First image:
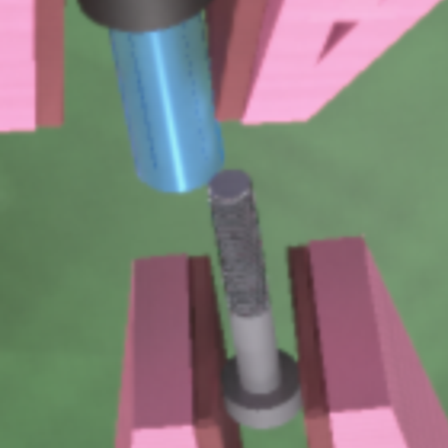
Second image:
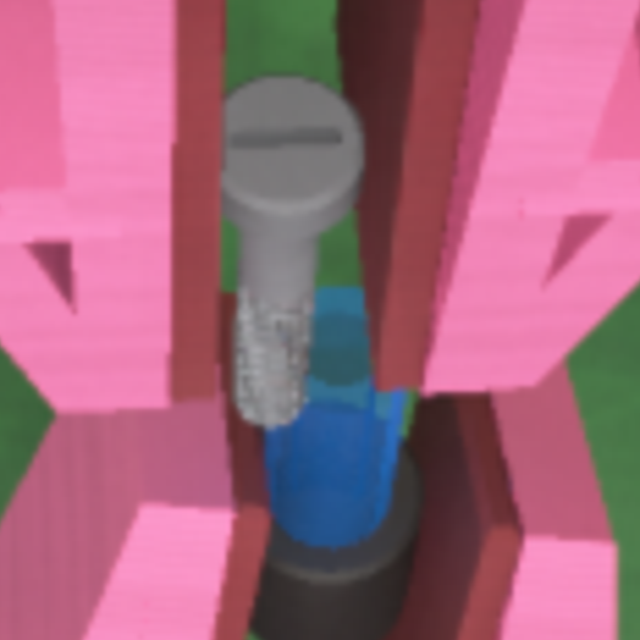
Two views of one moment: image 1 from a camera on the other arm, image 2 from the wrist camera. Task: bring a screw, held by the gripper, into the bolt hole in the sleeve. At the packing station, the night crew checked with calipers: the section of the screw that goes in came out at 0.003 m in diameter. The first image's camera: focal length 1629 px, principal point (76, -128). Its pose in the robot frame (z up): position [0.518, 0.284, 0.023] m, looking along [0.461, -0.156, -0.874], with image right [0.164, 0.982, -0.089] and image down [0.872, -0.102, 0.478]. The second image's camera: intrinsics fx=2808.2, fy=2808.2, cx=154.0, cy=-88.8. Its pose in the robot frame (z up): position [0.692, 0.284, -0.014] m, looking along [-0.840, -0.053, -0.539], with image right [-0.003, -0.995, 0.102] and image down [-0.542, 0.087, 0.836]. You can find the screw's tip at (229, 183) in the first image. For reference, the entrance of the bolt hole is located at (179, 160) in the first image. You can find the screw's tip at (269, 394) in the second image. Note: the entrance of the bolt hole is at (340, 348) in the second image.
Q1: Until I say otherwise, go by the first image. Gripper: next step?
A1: Move the screw 2.9 mm to the left and 2.4 mm away from the viewer. Then push it straight in.
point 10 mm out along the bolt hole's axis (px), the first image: (199, 272)
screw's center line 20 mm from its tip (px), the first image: (264, 397)
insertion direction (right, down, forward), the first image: [-0.17, -0.85, -0.50]
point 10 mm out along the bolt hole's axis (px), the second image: (352, 229)
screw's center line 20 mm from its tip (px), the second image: (284, 139)
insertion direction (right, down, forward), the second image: [0.01, 0.58, 0.81]
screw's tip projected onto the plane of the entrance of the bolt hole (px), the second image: (269, 399)
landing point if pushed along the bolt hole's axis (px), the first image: (228, 177)
